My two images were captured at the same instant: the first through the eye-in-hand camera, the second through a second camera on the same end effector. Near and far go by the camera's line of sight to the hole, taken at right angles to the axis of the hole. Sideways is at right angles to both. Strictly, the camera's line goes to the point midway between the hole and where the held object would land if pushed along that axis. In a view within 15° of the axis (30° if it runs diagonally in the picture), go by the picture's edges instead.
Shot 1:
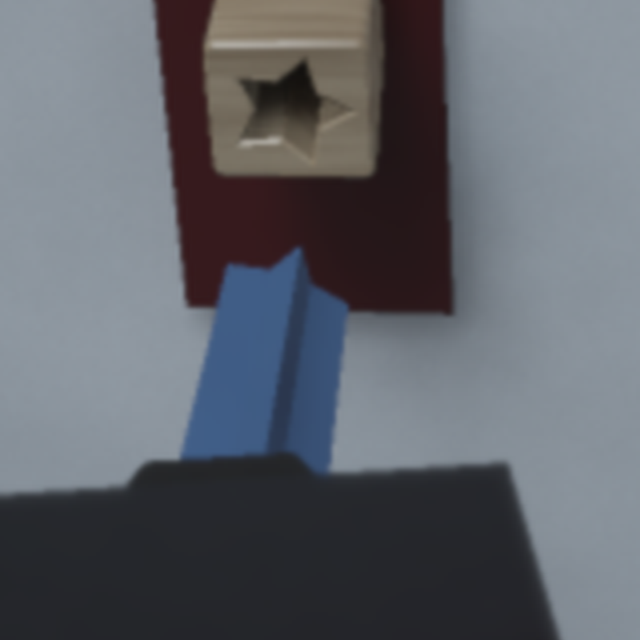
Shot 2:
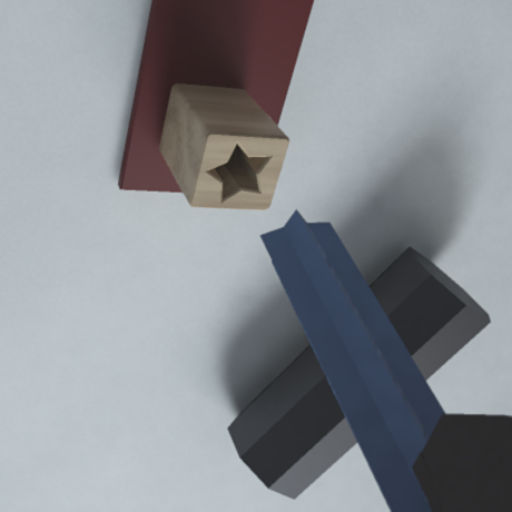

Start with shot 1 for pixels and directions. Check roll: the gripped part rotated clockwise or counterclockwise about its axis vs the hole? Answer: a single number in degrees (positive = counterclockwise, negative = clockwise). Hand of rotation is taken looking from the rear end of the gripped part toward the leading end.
-1
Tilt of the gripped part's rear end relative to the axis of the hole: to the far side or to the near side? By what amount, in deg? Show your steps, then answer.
If it were straight, the gripped part would be seen about 39° from end-on
It's seen about 30° from end-on
Its rear end leans 39 - 30 = 9° to the near side, so its leading end points to the far side
Answer: 9 degrees to the near side
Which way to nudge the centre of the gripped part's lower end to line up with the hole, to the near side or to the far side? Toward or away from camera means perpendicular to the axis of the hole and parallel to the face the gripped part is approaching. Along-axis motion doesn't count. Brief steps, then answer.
Shot 1: leading end at (282, 297), hole at (289, 112)
Shot 2: leading end at (292, 234), hole at (239, 173)
Let g be the gap along the axis, d the offset away from shot 1's camera, and s the offset to the right in shot 1
s ≈ 1.6 mm
In shot 1 it looks 14.4 mm out along the axis: 0.54 g + 0.84 d - 0.01 s = 14.4
In shot 2 it looks 11.0 mm out along the axis: 0.58 g - 0.47 d - 0.66 s = 11.0
Solving: g = 22.8 mm, d = 2.5 mm
Answer: near side
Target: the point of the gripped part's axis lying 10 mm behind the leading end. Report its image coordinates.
(270, 367)
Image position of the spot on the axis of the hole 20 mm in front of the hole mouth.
(269, 247)
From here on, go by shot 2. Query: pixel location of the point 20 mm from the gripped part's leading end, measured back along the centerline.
(353, 349)
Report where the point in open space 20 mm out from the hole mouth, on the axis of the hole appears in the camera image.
(287, 239)
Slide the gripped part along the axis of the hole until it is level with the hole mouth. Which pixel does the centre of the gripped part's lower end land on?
(237, 158)
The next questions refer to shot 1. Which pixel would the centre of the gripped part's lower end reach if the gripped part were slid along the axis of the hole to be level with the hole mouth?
(304, 137)
